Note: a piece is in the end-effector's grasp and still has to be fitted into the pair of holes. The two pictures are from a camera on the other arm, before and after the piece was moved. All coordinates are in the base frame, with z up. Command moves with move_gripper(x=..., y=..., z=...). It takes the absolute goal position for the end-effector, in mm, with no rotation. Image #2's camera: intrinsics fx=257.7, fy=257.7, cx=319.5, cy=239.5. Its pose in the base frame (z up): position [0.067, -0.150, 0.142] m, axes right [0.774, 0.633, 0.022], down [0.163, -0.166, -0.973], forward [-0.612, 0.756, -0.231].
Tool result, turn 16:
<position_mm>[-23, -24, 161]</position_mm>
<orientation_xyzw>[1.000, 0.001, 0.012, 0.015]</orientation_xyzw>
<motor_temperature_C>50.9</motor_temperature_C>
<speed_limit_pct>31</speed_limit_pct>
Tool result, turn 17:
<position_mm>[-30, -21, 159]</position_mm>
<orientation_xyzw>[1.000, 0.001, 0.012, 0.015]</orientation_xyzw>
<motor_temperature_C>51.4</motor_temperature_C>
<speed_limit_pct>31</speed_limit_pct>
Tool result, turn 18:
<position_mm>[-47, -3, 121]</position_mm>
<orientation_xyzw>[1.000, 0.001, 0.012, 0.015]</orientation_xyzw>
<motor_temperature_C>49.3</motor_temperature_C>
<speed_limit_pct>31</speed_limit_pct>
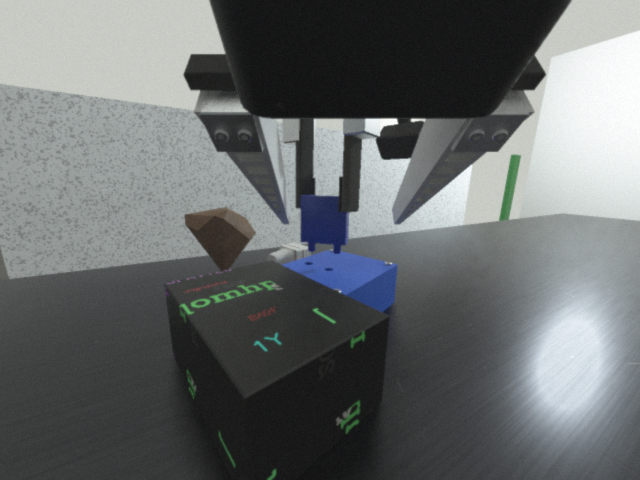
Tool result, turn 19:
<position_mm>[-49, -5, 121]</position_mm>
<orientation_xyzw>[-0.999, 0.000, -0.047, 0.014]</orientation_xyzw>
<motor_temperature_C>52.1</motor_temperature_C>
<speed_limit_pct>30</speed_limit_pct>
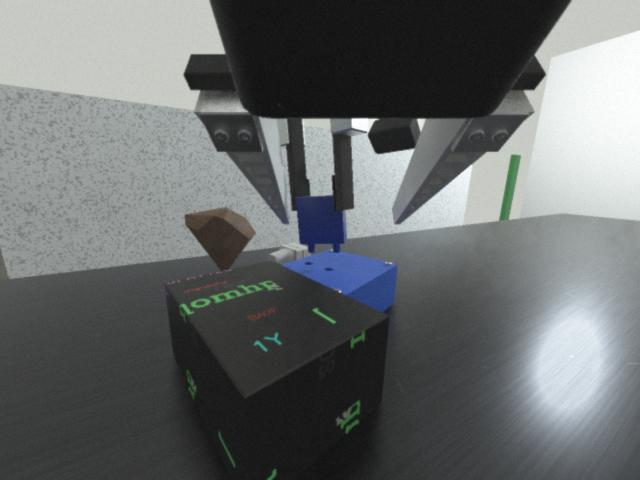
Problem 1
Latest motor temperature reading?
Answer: 52.1 C
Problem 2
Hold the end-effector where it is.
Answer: move_gripper(x=-49, y=-5, z=121)
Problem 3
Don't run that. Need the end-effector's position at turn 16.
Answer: [-23, -24, 161]
